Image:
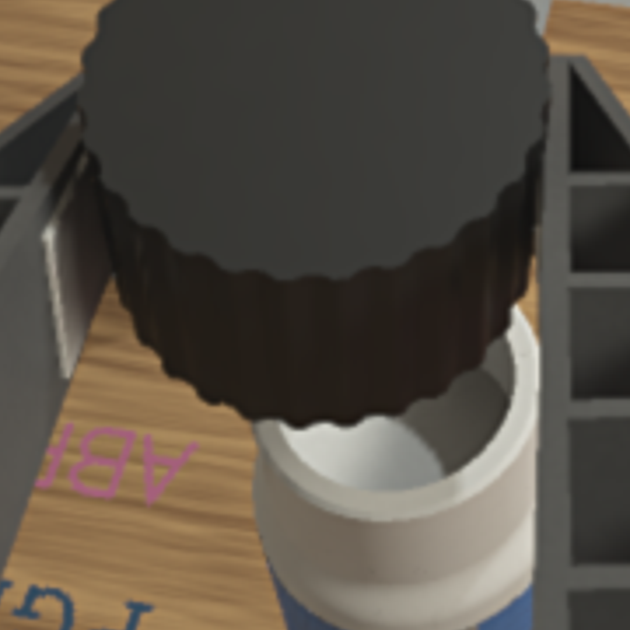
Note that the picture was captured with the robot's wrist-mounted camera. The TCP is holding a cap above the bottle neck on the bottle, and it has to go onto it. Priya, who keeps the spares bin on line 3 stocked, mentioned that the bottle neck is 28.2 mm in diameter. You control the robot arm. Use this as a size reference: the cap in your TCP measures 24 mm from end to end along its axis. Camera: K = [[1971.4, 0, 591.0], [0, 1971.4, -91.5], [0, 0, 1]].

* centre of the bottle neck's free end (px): (394, 379)
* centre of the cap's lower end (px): (326, 234)
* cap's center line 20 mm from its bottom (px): (319, 99)
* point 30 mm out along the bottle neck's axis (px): (364, 197)
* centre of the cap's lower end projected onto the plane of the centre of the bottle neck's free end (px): (359, 401)
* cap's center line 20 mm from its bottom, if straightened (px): (298, 87)
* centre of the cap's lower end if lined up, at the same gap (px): (367, 211)
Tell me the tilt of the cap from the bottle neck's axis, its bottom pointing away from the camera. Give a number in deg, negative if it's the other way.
4.2
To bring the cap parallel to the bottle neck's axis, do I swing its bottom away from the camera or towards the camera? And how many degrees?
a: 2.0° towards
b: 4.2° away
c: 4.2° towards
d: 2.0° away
c
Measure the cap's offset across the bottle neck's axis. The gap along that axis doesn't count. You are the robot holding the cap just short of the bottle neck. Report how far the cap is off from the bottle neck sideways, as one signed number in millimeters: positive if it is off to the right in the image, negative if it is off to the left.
-3.7 mm
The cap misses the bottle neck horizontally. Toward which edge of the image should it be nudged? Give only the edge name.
right
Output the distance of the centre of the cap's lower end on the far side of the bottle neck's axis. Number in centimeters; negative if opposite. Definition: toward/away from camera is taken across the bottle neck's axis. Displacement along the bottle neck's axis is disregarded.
-0.15
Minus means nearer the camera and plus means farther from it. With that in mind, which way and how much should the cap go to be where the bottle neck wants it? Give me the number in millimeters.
+1.5 mm
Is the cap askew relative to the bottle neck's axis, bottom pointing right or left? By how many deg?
left, 3.9°
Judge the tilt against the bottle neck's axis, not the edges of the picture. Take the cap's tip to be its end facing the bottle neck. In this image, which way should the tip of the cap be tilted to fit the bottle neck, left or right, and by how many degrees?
Right, 3.9 degrees
